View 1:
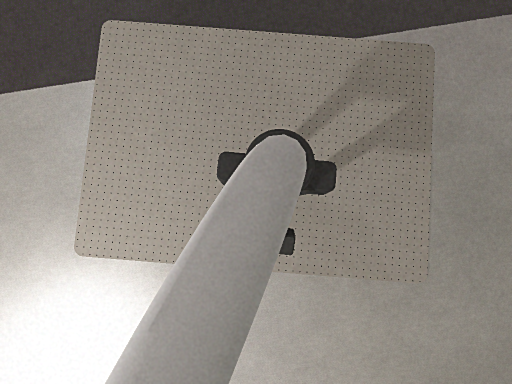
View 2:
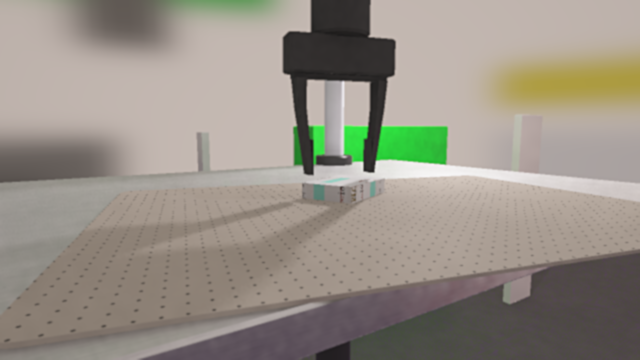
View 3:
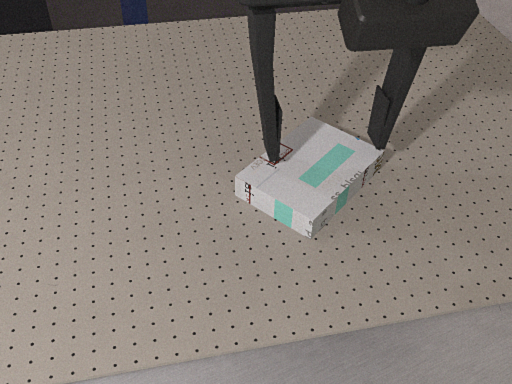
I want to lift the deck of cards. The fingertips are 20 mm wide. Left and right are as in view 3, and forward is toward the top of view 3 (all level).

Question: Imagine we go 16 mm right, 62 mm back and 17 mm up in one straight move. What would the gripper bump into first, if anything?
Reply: Nothing
